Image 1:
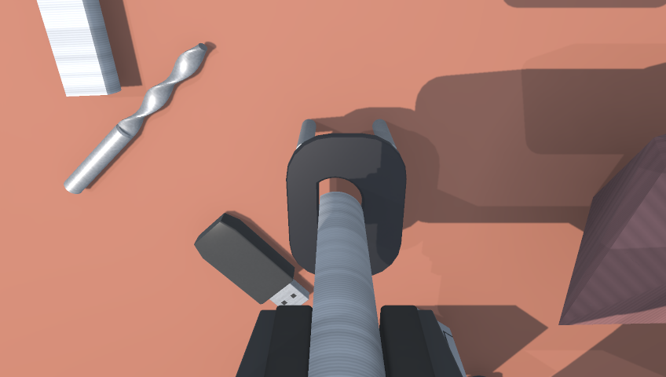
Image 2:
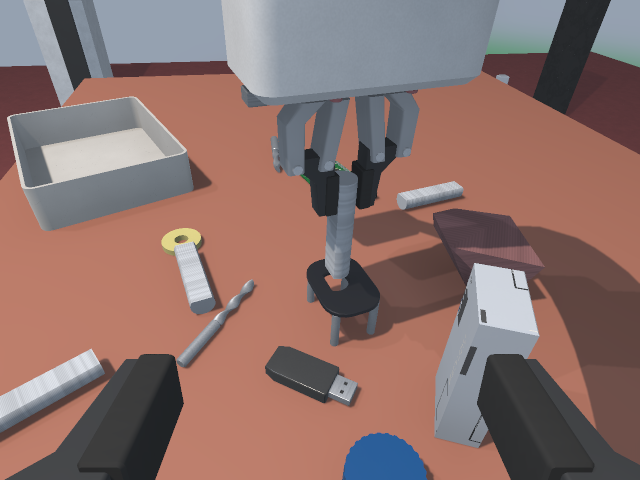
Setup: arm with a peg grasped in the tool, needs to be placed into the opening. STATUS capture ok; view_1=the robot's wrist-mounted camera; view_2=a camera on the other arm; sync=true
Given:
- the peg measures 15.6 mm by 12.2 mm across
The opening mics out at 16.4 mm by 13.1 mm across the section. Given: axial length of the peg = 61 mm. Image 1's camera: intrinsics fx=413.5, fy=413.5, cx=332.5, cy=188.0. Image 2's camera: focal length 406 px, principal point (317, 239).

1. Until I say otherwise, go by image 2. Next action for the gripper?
It's lined up and straight, so push it straight in.
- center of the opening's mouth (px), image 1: (335, 203)
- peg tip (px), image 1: (335, 216)
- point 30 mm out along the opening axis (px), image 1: (335, 261)
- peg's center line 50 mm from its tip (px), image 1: (337, 354)
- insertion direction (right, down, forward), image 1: [0.00, -0.42, 0.91]
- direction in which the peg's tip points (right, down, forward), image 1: [0.00, -0.42, 0.91]
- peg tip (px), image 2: (335, 270)
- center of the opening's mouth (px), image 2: (335, 280)
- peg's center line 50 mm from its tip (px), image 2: (341, 197)
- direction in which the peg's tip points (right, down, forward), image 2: [-0.03, 0.79, 0.61]
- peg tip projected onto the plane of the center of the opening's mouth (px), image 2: (335, 280)
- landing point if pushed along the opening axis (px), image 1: (335, 203)

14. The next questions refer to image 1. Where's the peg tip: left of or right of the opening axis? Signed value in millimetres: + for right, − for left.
0.2

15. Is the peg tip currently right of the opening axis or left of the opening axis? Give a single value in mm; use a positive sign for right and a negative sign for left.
0.2
